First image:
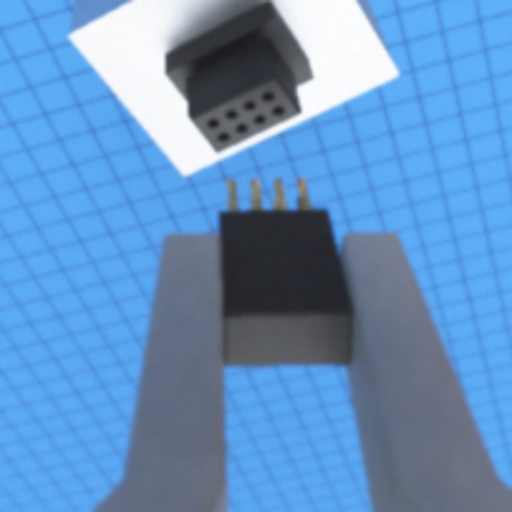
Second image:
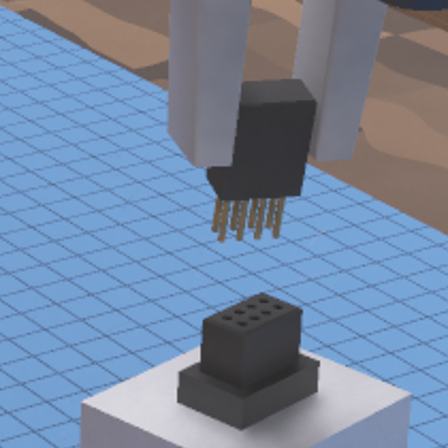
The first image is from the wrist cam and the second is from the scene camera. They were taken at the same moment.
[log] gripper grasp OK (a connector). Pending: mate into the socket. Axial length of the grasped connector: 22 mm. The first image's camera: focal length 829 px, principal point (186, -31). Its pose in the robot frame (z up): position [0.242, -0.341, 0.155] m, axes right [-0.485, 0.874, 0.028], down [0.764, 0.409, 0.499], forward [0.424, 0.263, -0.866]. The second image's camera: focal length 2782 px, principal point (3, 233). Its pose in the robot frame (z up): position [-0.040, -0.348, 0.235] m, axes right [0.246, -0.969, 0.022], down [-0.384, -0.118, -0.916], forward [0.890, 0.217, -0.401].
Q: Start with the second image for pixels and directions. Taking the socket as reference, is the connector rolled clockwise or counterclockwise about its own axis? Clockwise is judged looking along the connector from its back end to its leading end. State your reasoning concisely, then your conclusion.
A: Across its leading end, its midline runs from (215, 235) to (274, 231)
Matched to the socket, that would run from (224, 244) to (265, 223)
So it's rolled about 30° clockwise
Answer: clockwise
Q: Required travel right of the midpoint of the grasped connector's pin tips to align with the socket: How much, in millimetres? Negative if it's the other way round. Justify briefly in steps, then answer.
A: Leading end at (245, 233), socket at (253, 311)
Gap along the axis ≈ 11.0 mm
Pushed straight in, it lands at (240, 308)
Its miss has a component of 12.8 px left
Scale that way ≈ 7.51 px/mm
Offset = 12.8 / 7.51 = 1.7 mm
Answer: 1.7
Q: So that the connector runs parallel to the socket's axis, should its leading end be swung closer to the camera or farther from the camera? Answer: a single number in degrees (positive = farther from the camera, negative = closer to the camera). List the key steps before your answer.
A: If it were straight, the connector would be seen about 67° from end-on
It's seen about 58° from end-on
Its back end leans 67 - 58 = 9° closer to the camera, so its leading end points farther from the camera
Answer: -9
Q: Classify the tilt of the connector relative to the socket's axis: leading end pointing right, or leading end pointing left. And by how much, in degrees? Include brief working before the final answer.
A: Leading end at (245, 233)
20 mm back along its center line: (266, 102)
If it were straight, that would be at (253, 91)
The difference has a component of 13.7 px right
At about 7.79 px/mm, that's 13.7 / 7.79 = 1.8 mm
Its back end leans asin(1.8 / 20) = 5° that way, so its leading end points left
Answer: 5° left
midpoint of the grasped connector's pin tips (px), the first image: (266, 191)
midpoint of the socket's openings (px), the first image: (245, 117)
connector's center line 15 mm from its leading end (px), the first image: (280, 286)
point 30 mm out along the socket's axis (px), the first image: (275, 335)
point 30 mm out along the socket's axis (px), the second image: (266, 101)
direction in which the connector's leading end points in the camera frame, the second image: [-0.09, 0.84, 0.54]
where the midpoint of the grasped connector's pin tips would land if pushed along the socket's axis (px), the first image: (256, 125)
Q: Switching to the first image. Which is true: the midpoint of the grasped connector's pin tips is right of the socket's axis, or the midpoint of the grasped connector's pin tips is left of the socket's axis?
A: right
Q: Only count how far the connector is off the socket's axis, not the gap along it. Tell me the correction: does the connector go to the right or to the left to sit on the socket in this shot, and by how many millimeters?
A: To the left, 1.1 millimeters
